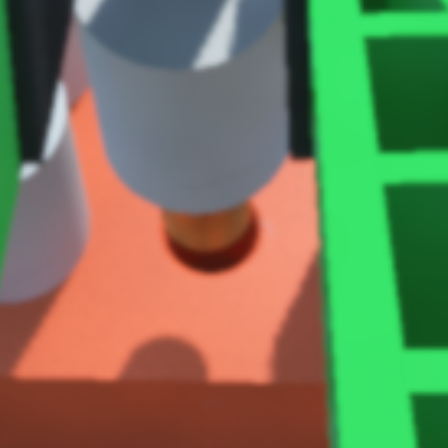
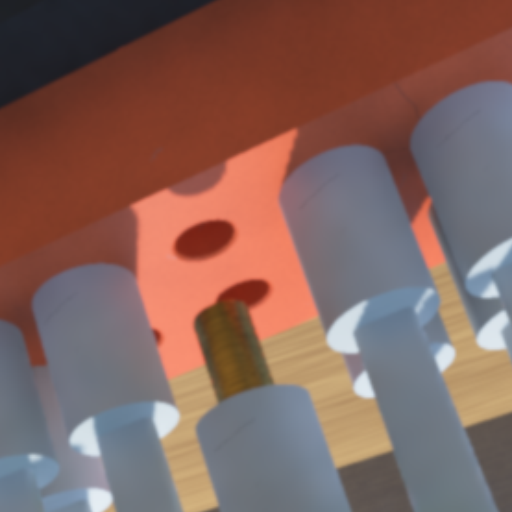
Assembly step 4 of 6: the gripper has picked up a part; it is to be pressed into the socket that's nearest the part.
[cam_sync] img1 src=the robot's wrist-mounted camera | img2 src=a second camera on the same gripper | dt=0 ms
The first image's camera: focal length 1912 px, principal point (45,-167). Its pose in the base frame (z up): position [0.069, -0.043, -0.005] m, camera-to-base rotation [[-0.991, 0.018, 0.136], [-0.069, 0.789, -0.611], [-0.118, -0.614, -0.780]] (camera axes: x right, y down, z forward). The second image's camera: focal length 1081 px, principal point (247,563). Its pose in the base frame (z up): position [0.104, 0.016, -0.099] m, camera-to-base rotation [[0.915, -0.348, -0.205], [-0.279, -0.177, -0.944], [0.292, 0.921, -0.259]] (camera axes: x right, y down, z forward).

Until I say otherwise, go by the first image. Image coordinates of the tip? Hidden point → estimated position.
(206,210)
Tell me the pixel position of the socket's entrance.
(210,228)
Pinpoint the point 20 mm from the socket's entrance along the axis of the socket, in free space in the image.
(200,137)
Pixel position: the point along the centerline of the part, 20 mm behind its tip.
(194,109)
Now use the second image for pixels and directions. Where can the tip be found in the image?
(220,315)
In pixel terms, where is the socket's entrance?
(205,241)
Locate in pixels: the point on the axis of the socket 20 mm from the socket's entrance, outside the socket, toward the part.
(241,349)
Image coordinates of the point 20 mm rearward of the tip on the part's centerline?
(259,433)
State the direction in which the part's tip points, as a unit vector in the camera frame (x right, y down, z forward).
[-0.29, -0.92, 0.26]
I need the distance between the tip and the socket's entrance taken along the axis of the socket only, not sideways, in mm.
16.5
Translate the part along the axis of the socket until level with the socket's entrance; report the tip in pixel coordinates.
(189,224)
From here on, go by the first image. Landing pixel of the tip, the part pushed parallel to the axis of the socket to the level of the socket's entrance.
(214,282)
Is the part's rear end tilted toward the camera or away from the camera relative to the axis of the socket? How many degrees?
0 degrees
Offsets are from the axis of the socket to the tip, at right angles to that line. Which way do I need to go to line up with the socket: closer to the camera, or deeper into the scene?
Deeper into the scene.
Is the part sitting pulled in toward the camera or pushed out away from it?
Pulled in toward the camera, 6.2 mm.
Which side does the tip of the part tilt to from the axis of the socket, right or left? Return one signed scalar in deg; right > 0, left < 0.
0
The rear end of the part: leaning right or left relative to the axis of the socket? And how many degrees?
0 degrees
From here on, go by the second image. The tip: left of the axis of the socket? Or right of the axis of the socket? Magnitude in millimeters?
1.5 mm left
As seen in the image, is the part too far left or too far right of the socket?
Too far left
